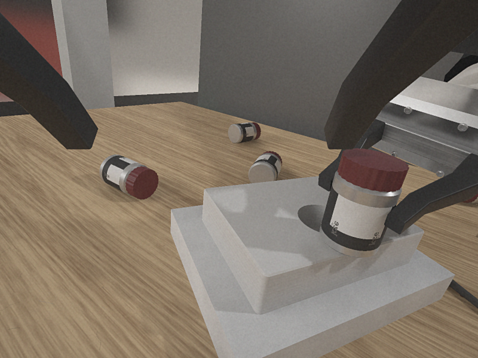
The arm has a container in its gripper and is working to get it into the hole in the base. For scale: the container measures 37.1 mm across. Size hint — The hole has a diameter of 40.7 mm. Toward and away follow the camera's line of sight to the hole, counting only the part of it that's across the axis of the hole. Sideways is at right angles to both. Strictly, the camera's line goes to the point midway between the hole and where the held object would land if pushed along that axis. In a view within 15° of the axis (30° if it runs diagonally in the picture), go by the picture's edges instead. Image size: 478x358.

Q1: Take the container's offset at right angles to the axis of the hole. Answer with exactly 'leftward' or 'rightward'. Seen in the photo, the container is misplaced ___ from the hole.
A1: rightward
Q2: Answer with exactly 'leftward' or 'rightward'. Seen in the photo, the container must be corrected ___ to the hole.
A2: leftward
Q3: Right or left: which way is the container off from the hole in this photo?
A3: It's off to the right.
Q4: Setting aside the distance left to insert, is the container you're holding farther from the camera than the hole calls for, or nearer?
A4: Nearer
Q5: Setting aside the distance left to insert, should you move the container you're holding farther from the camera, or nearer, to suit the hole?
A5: Farther
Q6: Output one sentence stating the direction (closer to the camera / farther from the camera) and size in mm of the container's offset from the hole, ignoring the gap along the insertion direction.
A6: The container is 19 mm closer to the camera.
